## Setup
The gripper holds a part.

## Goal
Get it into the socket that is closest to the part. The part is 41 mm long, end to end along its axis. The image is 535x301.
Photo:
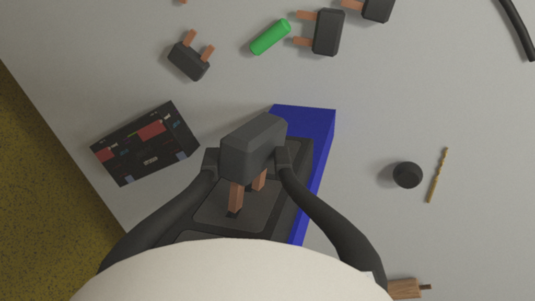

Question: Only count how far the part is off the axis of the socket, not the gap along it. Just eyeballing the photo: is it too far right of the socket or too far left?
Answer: It's too far right.

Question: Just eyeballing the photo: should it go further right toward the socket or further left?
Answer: It should go further left.

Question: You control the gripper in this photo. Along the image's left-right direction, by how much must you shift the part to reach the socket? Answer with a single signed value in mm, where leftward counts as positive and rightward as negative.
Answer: +3.1 mm

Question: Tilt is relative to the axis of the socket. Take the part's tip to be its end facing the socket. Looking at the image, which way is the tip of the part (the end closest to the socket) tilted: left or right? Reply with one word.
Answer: left

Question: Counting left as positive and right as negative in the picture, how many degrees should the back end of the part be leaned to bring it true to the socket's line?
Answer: 8°

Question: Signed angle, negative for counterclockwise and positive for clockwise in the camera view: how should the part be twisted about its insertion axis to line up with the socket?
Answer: -12°

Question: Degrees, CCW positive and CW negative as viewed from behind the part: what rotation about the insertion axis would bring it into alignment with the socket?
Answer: 12°

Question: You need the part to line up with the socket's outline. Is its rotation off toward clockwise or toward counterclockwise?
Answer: It's off toward clockwise.

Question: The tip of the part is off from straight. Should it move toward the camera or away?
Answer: toward

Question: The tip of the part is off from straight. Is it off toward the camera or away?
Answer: away

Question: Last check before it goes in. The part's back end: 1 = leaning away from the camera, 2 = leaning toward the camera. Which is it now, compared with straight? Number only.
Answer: 2

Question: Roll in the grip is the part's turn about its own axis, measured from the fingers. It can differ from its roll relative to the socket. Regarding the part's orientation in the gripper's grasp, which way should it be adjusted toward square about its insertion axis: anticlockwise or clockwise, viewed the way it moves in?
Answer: Anticlockwise

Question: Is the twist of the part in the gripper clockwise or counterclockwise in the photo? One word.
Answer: clockwise
